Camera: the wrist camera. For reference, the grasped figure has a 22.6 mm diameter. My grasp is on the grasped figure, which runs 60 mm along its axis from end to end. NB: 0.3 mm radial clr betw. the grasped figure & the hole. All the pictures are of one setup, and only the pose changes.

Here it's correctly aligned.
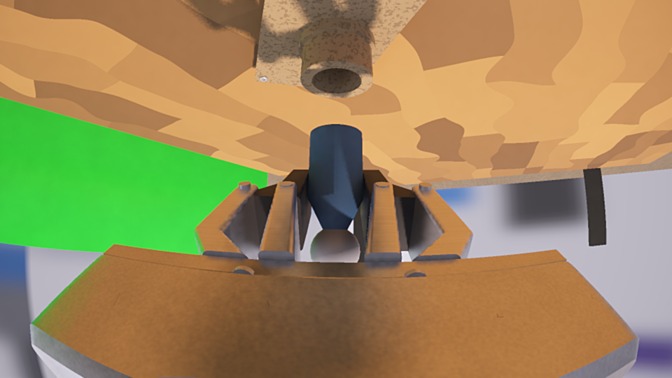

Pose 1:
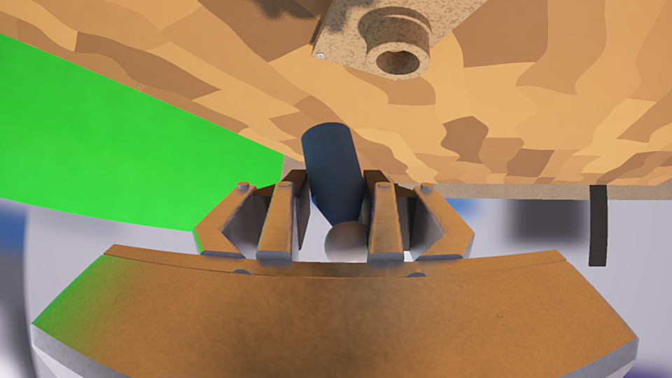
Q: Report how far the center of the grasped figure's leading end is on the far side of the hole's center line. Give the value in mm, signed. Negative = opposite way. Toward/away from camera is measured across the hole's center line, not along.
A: -4.6
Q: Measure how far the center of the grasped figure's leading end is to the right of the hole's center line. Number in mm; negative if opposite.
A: -31.9
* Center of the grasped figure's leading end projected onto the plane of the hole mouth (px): [336, 52]
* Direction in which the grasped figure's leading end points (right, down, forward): [-0.20, -0.93, 0.32]
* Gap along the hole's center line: 46.6 mm

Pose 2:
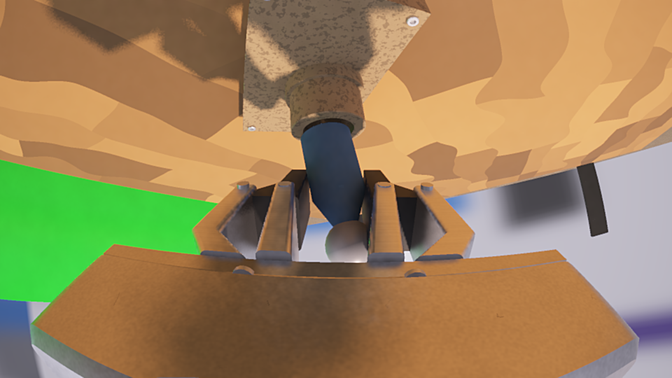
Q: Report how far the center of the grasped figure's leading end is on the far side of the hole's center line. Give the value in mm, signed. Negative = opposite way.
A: 0.0
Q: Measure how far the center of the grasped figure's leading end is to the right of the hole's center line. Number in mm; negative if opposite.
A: -1.8
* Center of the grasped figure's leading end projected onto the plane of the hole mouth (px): [324, 130]
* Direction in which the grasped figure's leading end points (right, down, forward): [-0.21, -0.92, 0.32]
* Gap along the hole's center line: 2.5 mm

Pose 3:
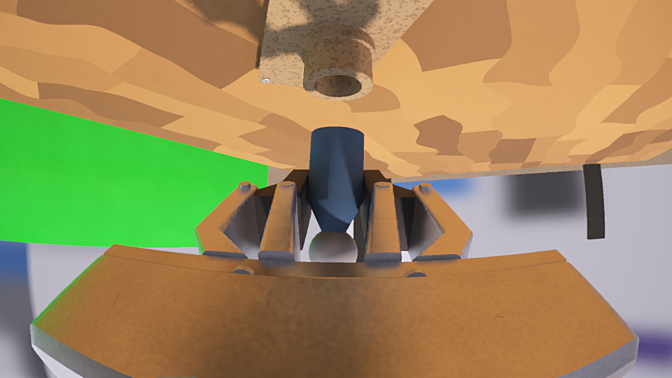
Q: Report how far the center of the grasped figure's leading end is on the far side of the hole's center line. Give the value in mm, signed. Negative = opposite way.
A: -8.8
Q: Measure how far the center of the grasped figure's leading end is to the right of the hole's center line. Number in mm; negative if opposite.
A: +0.1
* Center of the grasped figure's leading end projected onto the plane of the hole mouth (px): [338, 77]
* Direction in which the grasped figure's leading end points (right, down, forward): [0.04, -1.00, 0.07]
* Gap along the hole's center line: 27.5 mm

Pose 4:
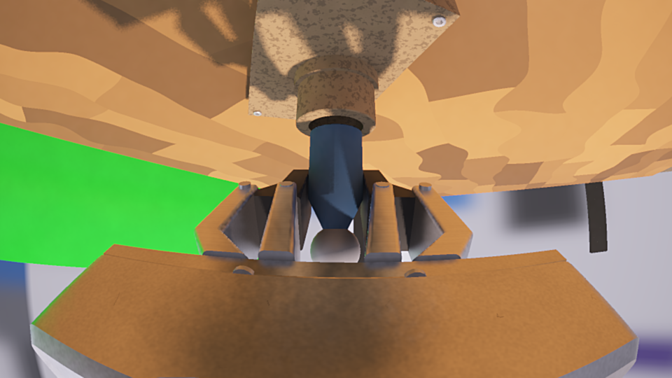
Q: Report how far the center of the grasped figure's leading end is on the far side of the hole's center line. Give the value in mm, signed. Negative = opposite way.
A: +3.6
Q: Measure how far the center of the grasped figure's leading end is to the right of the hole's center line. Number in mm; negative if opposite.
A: +0.1
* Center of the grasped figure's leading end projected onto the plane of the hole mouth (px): [336, 130]
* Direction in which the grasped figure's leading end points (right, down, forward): [0.01, -0.98, 0.18]
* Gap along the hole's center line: 1.5 mm

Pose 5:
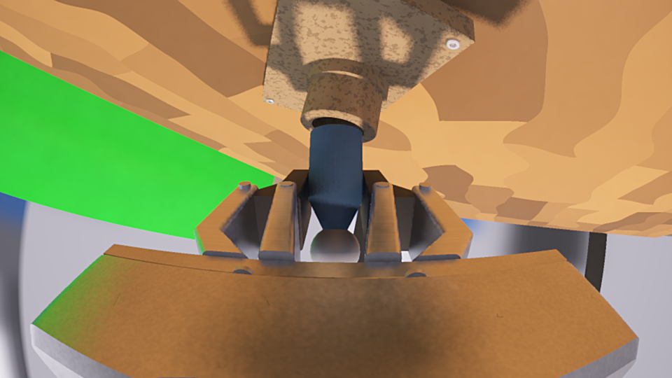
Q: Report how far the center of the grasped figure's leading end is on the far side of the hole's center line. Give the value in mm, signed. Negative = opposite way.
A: +0.1
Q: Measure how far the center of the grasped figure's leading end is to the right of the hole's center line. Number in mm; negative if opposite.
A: -0.2
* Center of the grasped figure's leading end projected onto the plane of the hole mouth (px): [337, 128]
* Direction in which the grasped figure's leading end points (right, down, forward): [0.01, -0.99, 0.17]
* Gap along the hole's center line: 2.2 mm

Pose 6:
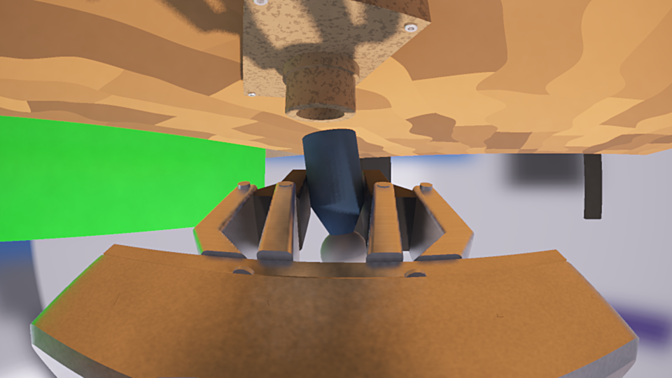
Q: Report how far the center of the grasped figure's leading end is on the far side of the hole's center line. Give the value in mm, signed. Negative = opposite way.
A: -15.8
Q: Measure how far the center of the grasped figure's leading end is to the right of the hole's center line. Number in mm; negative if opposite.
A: +3.9
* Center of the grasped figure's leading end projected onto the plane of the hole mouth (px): [329, 104]
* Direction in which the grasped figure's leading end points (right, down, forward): [-0.13, -0.99, 0.00]
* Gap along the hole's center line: 13.1 mm

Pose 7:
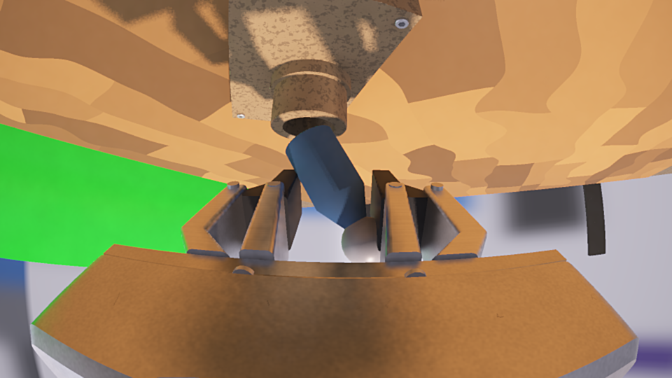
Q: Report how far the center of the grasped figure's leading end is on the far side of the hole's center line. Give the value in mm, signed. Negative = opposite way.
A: 0.0
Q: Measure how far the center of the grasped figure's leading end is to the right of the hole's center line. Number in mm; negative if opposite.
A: 0.0
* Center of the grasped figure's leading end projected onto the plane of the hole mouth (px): [308, 128]
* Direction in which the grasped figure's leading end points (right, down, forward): [-0.49, -0.85, 0.20]
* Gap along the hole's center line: 5.9 mm
